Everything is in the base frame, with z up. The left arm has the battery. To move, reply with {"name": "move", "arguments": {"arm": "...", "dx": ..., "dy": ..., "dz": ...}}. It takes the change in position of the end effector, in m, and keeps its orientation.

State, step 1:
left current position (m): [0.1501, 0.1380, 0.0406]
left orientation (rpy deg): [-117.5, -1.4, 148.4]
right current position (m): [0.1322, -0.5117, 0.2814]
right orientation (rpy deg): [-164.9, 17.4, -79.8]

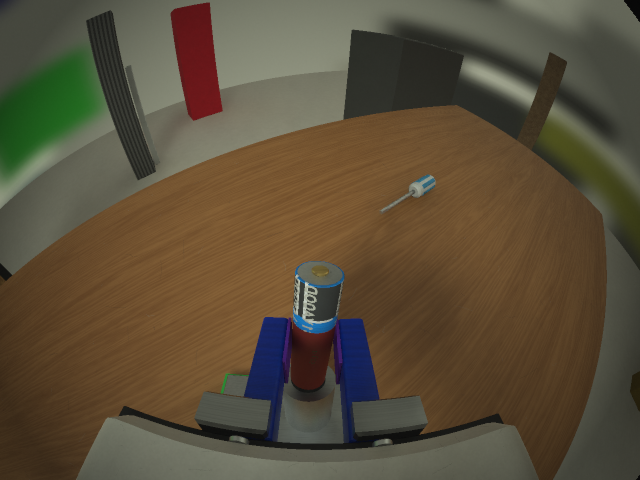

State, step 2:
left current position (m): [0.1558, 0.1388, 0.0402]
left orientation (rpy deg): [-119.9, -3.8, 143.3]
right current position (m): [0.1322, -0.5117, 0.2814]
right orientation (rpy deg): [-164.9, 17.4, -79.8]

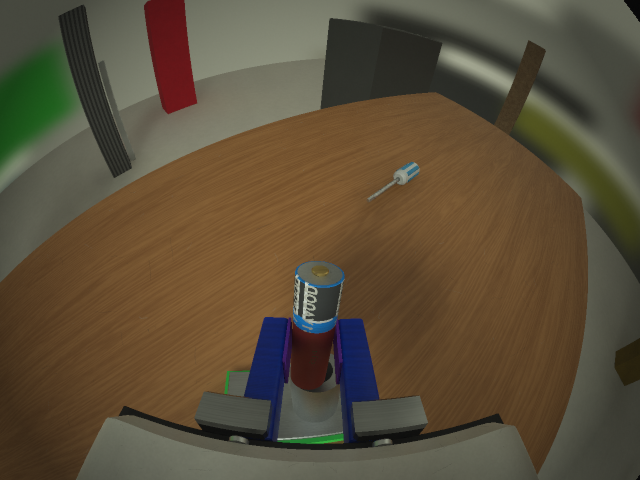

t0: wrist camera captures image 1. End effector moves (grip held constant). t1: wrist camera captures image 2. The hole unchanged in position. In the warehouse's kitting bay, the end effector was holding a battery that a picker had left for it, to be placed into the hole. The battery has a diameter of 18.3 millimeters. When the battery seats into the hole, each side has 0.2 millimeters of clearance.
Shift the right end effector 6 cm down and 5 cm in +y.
{"name": "move", "arguments": {"arm": "right", "dx": 0.0000, "dy": 0.0500, "dz": -0.0600}}
